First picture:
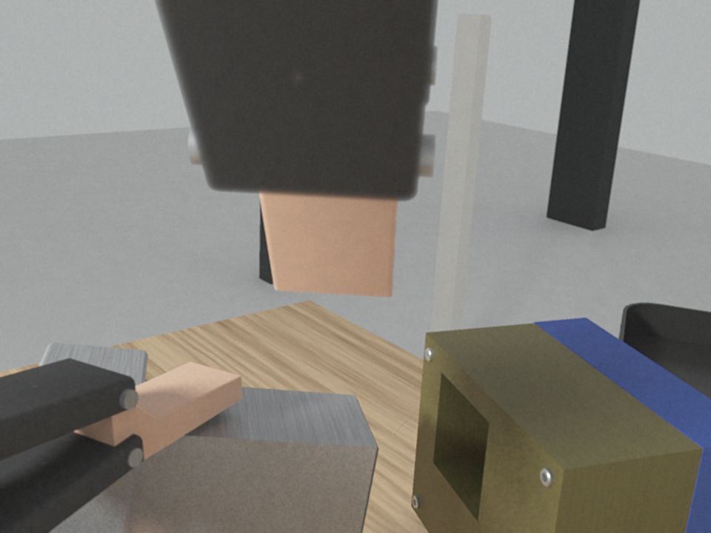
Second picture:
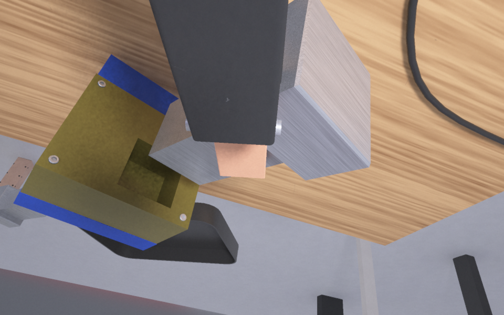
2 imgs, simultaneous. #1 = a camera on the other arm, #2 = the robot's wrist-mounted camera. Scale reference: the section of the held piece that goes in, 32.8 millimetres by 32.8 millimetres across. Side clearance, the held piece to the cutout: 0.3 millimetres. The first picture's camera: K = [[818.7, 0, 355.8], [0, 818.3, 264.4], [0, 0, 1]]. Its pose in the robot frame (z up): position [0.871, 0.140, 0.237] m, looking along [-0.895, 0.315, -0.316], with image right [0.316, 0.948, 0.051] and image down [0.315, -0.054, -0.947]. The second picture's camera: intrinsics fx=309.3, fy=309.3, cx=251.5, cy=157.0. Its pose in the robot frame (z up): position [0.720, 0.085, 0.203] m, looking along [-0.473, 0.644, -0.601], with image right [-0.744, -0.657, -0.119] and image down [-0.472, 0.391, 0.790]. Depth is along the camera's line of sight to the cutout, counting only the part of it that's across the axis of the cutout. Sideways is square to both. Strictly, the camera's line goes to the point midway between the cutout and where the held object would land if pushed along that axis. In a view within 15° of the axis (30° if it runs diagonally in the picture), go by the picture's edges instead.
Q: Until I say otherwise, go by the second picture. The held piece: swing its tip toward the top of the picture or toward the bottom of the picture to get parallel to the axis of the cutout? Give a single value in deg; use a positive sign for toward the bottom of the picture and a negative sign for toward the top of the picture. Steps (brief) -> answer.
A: Tip at x=183, y=145
50 mm back along its center line: x=251, y=116
If it were straight, that would be at x=242, y=97
The difference has a component of 20.3 px toward the bottom of the picture
At about 2.31 px/mm, that's 20.3 / 2.31 = 8.8 mm
Its rear end leans asin(8.8 / 50) = 10° that way, so its tip points toward the top of the picture
=> 10
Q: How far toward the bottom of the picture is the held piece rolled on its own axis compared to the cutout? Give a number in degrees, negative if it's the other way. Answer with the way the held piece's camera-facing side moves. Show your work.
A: Across its tip, its midline runs from x=160, y=129 to x=205, y=159
Matched to the cutout, that would run from x=160, y=129 to x=204, y=159
So it's rolled about 2° toward the bottom of the picture
=> 2
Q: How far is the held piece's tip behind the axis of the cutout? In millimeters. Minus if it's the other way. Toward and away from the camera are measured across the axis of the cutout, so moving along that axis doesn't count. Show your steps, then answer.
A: The second picture: tip at x=183, y=145, cutout at x=154, y=172
The first picture: tip at x=358, y=469, cutout at x=458, y=444
Let g be the gap along the axis, d the offset away from the second picture's camera, and s the offset downward in the second picture
s ≈ -1.6 mm
In the second picture it looks 21.2 mm out along the axis: 0.56 g + 0.83 d + 0.01 s = 21.2
In the first picture it looks 30.6 mm out along the axis: 0.91 g + 0.35 d + 0.21 s = 30.6
Solving: g = 32.6 mm, d = 3.5 mm
=> 3.5
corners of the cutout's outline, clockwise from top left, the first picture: x=441, y=372, x=489, y=422, x=477, y=522, x=433, y=462
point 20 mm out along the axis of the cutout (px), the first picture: x=398, y=452
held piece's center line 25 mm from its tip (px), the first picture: x=276, y=464
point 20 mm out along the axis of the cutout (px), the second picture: x=170, y=159
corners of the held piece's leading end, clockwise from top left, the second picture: x=170, y=106, x=212, y=137, x=197, y=183, x=149, y=155
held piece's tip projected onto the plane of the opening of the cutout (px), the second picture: x=156, y=167
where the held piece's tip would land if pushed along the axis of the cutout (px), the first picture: x=457, y=455
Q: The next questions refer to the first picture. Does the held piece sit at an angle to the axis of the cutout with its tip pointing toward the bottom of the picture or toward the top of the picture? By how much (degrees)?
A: 10° down
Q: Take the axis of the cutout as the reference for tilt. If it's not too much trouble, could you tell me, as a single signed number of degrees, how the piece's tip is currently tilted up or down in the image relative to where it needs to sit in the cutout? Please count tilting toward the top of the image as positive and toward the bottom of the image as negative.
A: -10°
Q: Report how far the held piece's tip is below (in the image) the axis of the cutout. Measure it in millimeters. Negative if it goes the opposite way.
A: 3.2
